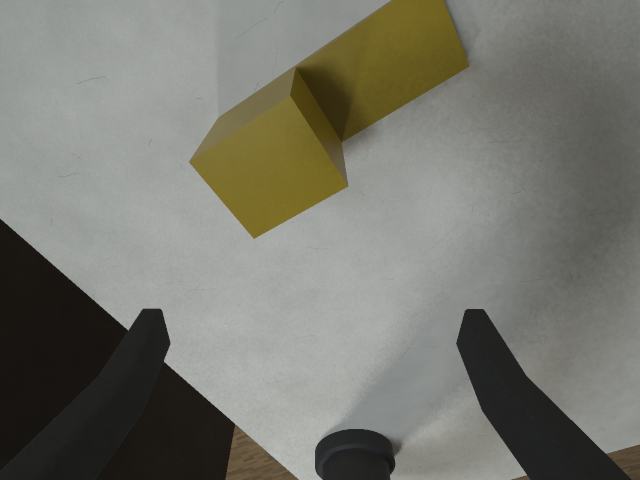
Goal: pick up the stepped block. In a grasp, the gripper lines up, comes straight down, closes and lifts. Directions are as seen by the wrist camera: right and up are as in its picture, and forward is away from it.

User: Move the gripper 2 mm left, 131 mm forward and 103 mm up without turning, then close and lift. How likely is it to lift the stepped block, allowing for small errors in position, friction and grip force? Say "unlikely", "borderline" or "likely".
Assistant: unlikely

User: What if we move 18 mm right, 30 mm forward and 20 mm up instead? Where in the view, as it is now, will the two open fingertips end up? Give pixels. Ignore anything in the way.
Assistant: (260, 242) and (486, 243)

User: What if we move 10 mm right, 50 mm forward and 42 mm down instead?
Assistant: (246, 413) and (442, 413)

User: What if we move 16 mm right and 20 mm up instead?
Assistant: (231, 245) and (524, 246)

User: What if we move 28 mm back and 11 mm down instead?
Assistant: (106, 424) and (514, 423)

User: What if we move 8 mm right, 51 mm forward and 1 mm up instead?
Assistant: (241, 295) and (435, 295)

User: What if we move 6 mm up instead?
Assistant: (166, 301) and (460, 301)
